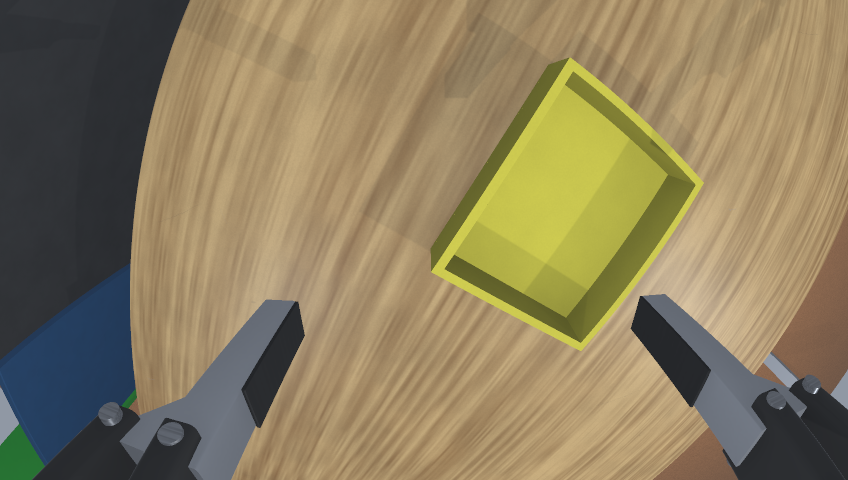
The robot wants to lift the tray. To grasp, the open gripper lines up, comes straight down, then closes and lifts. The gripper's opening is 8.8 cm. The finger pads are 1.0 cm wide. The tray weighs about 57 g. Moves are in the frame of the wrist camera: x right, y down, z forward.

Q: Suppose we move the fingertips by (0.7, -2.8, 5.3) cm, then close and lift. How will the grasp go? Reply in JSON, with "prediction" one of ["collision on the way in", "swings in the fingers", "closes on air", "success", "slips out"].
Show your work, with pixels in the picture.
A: Open fingertips: (362, 218) and (581, 219)
Their height above the table: 3.0 cm
Way in: clear.
Between the pads: nothing. They close 0.3 cm short of it.
Answer: {"prediction": "closes on air"}

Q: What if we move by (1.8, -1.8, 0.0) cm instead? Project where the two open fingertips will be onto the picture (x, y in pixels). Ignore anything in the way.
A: (368, 246) and (684, 245)

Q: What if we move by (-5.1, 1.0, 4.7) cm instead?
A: (228, 311) and (440, 320)

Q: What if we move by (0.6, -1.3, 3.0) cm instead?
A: (347, 262) and (604, 260)
